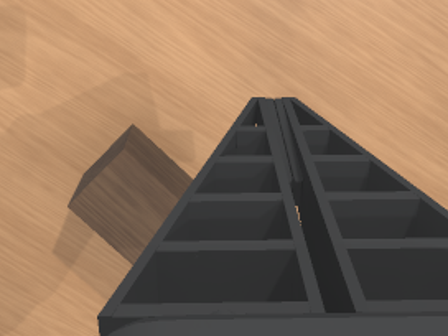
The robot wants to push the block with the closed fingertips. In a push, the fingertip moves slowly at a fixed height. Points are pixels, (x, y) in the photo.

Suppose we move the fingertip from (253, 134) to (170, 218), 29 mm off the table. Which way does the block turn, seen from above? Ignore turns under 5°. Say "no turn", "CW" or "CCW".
CW
